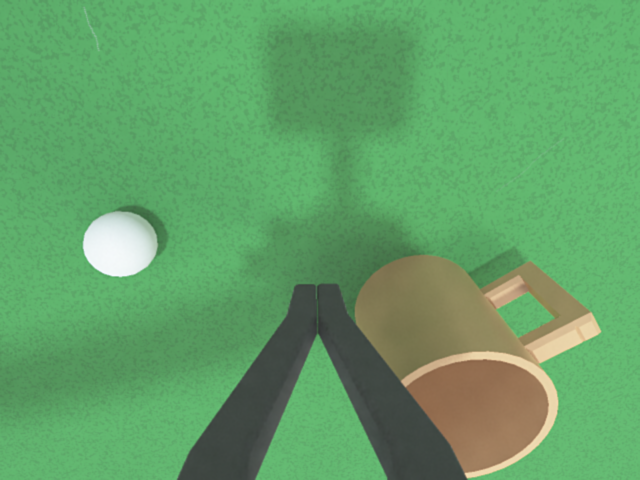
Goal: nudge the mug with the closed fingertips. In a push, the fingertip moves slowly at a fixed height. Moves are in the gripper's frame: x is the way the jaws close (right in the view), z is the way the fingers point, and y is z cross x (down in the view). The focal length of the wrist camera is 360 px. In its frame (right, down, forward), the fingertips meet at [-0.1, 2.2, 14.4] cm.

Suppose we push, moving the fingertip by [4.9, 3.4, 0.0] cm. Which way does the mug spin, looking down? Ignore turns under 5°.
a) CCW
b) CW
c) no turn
c

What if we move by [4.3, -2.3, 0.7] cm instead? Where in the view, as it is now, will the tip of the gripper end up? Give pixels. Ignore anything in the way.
[426, 232]

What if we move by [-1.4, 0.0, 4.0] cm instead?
[287, 251]

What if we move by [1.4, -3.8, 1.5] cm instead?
[350, 192]
